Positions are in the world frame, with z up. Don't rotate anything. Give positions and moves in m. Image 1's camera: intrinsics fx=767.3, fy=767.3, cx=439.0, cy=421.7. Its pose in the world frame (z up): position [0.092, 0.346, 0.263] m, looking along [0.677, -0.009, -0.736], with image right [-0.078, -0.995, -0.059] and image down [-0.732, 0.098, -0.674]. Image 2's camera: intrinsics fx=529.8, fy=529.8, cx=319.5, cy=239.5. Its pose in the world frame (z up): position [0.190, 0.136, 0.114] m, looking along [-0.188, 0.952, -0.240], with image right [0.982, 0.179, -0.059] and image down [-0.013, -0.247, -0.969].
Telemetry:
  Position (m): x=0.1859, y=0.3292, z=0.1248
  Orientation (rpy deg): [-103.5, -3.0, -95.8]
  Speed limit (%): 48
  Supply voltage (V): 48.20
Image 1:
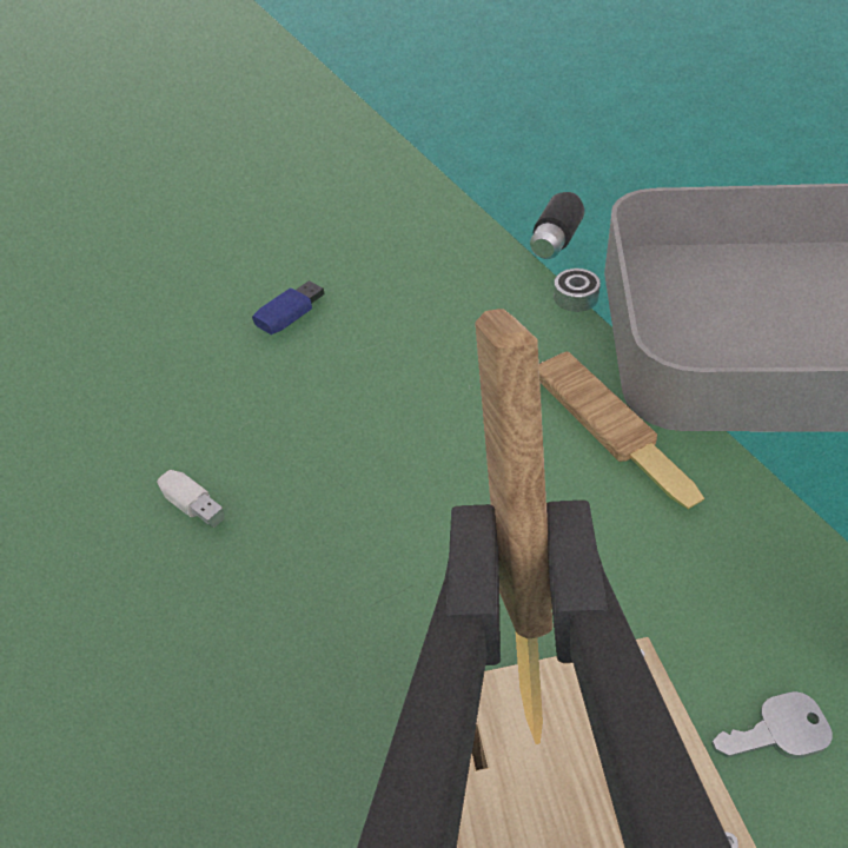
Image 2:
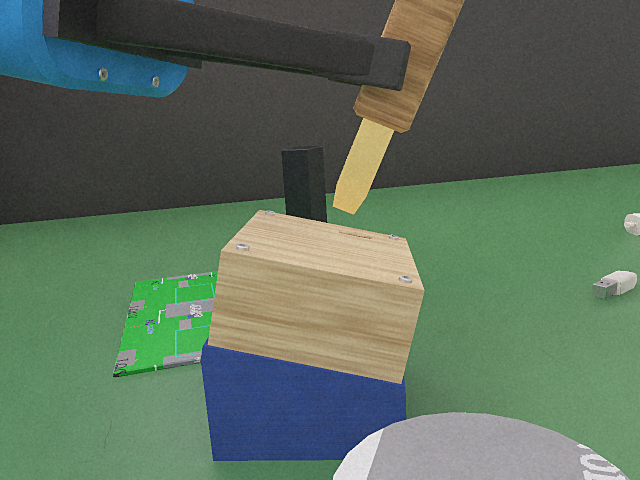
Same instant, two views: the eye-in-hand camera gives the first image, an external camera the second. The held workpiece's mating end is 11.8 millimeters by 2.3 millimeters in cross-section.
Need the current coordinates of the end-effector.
x=0.1859, y=0.3292, z=0.1248

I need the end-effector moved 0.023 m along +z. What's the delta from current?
x=0.0000, y=0.0000, z=0.0230
